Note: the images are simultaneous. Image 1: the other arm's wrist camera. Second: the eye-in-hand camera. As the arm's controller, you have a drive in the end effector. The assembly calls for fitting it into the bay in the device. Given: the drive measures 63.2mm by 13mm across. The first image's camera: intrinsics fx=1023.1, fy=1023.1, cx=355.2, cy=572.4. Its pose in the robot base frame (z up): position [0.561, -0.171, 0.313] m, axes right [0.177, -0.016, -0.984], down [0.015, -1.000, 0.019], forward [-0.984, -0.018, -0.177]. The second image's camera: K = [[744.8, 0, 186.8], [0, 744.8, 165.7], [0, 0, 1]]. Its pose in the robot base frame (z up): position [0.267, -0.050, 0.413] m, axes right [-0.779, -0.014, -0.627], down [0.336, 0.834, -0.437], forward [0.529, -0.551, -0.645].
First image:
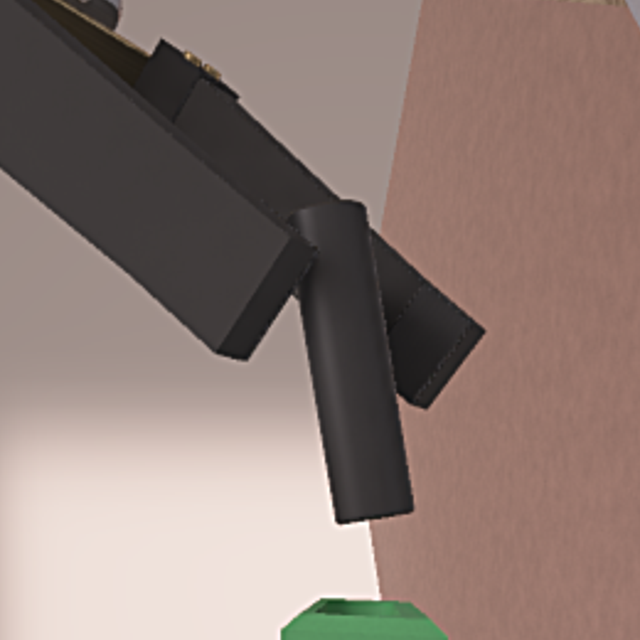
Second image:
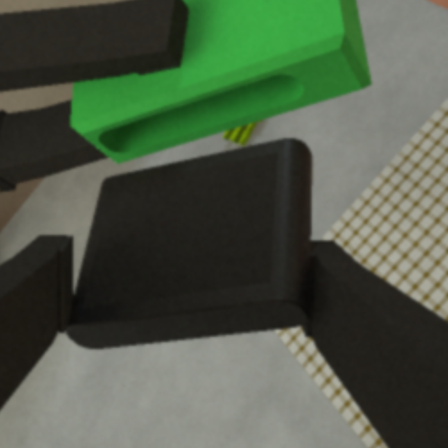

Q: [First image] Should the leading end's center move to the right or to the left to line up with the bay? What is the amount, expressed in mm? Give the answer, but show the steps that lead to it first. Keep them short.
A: Leading end at (379, 517), bay at (359, 607)
Gap along the axis ≈ 16.9 mm
Pushed straight in, it lands at (374, 608)
Its miss has a component of 15.0 px to the right
Scale that way ≈ 5.38 px/mm
Offset = 15.0 / 5.38 = 2.8 mm
Answer: left, 2.8 mm

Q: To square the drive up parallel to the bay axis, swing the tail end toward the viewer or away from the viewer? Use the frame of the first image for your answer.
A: away

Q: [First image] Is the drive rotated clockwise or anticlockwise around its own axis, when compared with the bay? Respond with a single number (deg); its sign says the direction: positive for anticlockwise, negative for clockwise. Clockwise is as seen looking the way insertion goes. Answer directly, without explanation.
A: -2

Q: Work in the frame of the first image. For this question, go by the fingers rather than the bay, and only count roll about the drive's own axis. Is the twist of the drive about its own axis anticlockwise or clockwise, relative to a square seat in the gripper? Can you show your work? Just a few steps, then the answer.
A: Across its leading end, its midline runs from (347, 522) to (410, 512)
Square in the fingers, that would run from (351, 521) to (407, 512)
So it's rolled about 26° anticlockwise
Answer: anticlockwise

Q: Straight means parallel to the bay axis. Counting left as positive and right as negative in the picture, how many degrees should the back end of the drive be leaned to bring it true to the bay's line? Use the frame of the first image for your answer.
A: -12°
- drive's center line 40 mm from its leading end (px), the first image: (343, 301)
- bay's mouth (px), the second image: (196, 116)
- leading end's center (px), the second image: (202, 171)
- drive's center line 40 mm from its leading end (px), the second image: (184, 295)
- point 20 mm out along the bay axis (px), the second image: (198, 176)
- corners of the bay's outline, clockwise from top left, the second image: (91, 135), (291, 69), (309, 96), (116, 156)
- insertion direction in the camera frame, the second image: [-0.02, -0.86, 0.51]
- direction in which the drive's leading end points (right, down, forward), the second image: [0.12, -0.76, 0.64]
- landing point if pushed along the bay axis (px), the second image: (200, 121)
